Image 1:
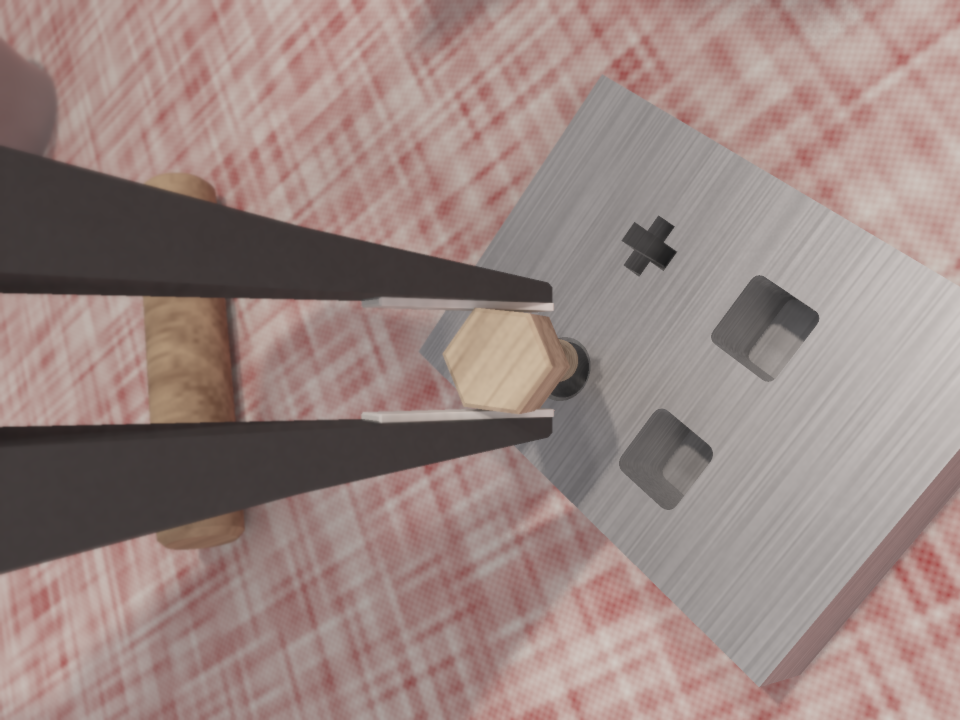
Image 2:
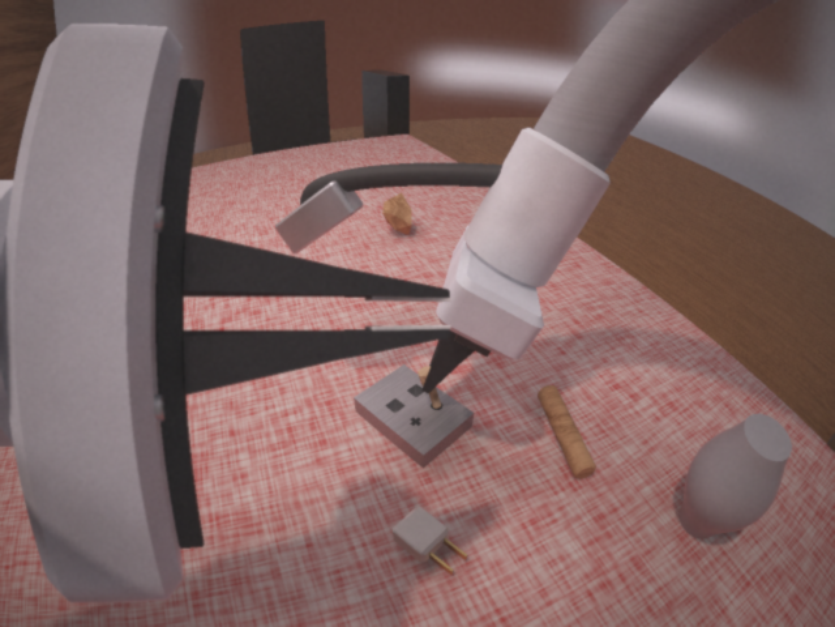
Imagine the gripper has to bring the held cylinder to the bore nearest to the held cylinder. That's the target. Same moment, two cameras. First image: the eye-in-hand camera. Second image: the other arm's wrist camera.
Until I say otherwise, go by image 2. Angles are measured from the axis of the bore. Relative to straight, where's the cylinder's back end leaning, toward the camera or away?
It's leaning away from the camera.
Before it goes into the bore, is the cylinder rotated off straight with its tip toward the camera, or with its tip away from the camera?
It's rotated with its tip toward the camera.
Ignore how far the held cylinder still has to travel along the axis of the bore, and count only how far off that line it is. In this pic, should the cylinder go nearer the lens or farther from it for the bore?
Farther
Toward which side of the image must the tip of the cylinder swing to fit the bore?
Left
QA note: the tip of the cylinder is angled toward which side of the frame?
Right
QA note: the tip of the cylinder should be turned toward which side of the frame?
Left
